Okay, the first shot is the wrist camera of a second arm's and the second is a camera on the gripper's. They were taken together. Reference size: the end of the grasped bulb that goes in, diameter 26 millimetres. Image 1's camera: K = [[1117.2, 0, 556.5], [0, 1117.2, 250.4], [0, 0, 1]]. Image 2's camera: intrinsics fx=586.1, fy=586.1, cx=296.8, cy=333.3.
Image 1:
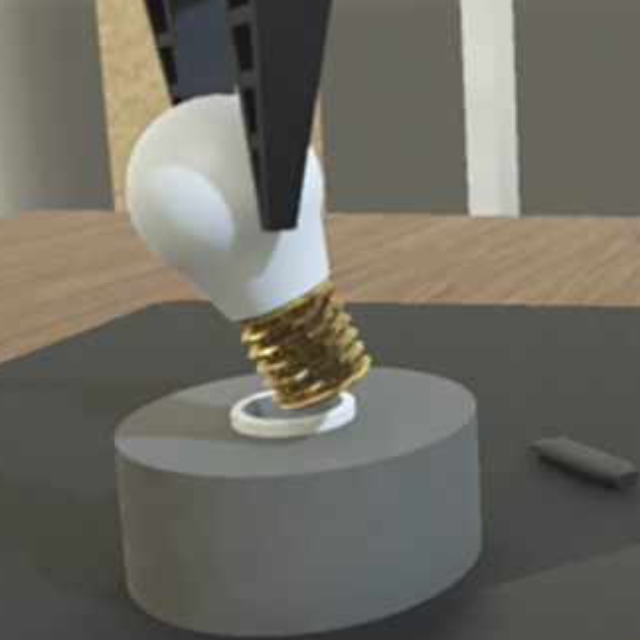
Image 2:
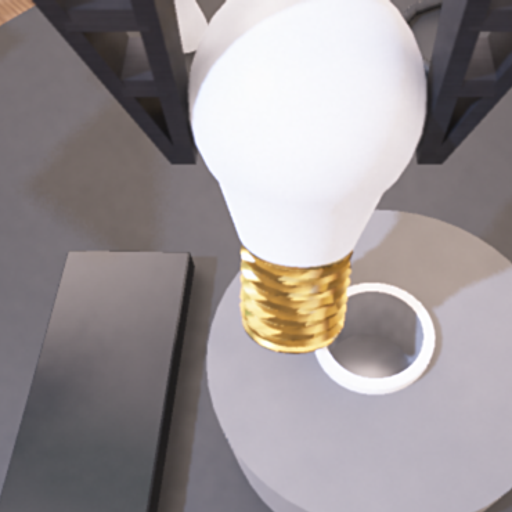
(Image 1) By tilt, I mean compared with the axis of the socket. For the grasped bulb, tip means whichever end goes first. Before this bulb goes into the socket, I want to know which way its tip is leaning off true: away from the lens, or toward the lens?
Away from the lens
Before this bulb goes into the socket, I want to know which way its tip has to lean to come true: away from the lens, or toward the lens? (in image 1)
Toward the lens
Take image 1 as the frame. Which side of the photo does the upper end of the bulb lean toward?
The left.
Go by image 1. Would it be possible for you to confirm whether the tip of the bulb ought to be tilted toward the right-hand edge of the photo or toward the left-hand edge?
It ought to be tilted toward the left-hand edge.
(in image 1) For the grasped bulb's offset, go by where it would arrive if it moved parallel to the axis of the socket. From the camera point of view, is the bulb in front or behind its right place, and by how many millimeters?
In front, 19.6 mm
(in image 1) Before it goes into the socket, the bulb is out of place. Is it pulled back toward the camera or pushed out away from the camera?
Pulled back
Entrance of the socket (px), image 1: (293, 404)
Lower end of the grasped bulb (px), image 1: (325, 386)
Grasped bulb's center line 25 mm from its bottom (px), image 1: (281, 298)
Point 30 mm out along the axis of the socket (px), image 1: (285, 293)
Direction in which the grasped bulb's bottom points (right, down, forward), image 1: [0.38, 0.89, 0.26]
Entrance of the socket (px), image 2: (373, 333)
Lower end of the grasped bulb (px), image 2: (291, 321)
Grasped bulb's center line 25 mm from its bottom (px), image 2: (297, 236)
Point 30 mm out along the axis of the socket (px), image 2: (383, 269)
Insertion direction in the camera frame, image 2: [0.04, 0.46, 0.88]
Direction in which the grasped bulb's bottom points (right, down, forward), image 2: [-0.06, 0.75, 0.66]
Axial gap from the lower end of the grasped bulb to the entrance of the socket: 9.6 mm
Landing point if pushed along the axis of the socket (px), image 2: (293, 339)
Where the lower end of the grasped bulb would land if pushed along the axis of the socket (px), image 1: (327, 423)
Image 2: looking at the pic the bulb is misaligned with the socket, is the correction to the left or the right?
to the right
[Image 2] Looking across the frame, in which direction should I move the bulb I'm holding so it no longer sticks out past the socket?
To the right.
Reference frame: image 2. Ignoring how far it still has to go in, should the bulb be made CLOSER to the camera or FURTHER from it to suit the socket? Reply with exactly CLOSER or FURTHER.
FURTHER
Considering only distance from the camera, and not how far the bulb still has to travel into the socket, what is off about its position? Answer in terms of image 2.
It is too close to the camera
